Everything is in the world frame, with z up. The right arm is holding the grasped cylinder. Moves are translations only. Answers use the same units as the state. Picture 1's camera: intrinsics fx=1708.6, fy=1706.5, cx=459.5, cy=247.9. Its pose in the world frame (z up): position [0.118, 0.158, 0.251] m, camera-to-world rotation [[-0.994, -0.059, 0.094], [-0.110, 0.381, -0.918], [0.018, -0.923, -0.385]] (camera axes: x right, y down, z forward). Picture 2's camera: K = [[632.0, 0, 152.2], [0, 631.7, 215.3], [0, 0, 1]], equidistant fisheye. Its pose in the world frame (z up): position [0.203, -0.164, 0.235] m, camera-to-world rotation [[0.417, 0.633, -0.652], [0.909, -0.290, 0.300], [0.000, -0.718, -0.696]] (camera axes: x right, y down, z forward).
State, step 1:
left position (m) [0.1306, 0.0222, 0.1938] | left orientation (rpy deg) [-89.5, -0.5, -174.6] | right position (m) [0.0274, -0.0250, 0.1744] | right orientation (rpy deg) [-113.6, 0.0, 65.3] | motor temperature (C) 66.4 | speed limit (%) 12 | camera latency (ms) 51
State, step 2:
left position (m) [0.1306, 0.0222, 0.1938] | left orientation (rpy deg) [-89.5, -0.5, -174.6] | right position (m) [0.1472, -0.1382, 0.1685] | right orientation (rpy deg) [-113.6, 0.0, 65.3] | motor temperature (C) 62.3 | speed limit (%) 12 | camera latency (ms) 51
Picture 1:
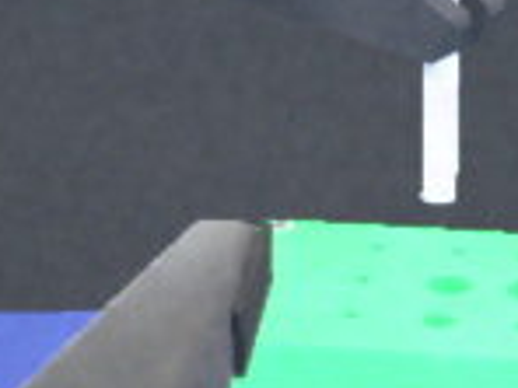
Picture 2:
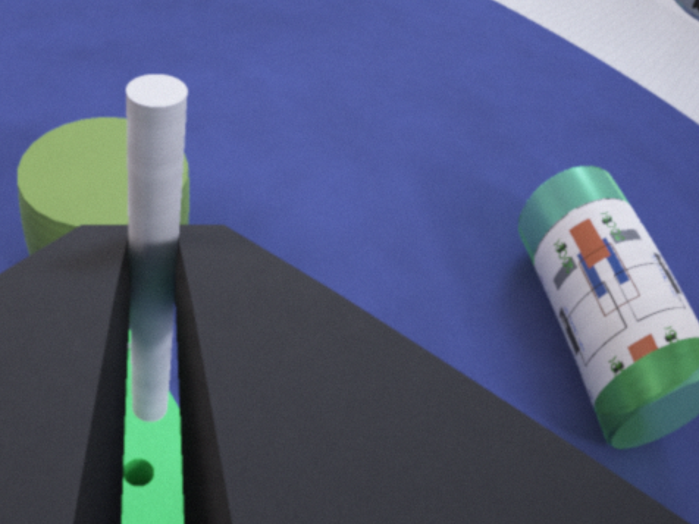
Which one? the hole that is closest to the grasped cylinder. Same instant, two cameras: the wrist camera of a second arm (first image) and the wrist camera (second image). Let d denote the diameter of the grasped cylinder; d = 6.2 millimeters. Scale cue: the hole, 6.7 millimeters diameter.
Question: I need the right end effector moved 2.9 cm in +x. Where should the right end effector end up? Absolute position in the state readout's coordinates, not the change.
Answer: [0.1762, -0.1382, 0.1685]
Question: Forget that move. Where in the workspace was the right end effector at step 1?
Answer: [0.0274, -0.0250, 0.1744]
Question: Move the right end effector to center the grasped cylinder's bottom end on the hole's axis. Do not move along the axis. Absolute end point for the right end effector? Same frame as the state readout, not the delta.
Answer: [0.1474, -0.1410, 0.1685]
